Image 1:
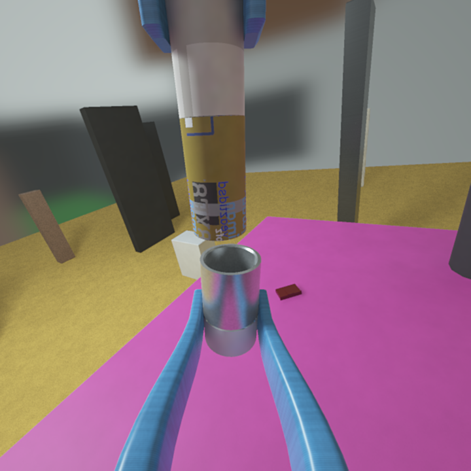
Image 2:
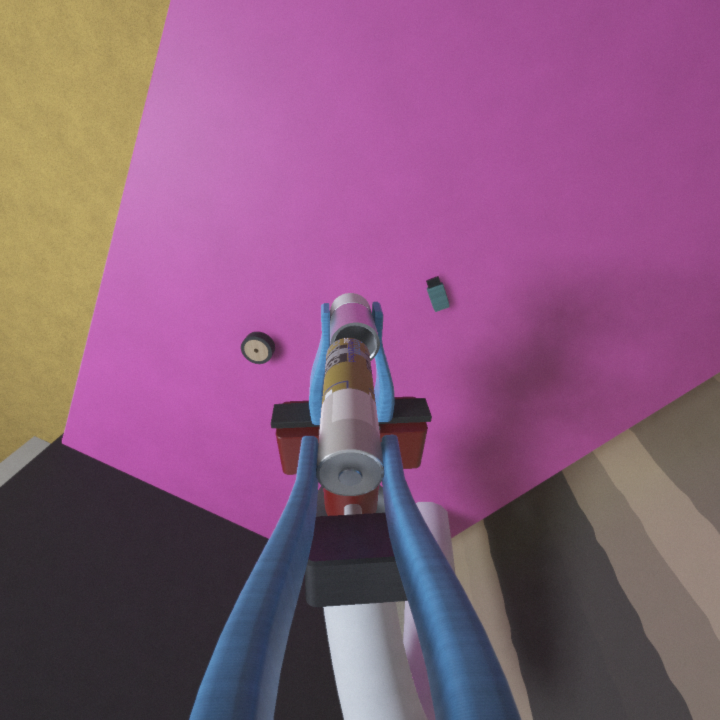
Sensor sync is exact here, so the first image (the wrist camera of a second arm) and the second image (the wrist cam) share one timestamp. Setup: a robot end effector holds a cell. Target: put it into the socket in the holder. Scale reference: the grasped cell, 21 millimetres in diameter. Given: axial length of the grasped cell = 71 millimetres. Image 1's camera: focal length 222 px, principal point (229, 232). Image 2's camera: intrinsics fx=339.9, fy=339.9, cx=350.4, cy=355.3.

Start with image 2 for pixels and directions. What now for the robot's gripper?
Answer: Swing the cell's rear end 2 degrees right, pivoting on its tip. Move the cell 4.1 mm right and 1.0 mm farther from the camera. Then guide it straight in.
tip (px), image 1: (220, 229)
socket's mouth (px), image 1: (230, 257)
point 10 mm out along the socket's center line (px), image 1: (230, 235)
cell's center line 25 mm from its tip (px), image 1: (215, 165)
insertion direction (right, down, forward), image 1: [0.00, 0.92, 0.40]
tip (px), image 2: (348, 356)
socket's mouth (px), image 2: (355, 345)
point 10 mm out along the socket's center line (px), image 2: (356, 354)
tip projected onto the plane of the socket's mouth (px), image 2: (346, 344)
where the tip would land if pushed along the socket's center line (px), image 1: (220, 256)
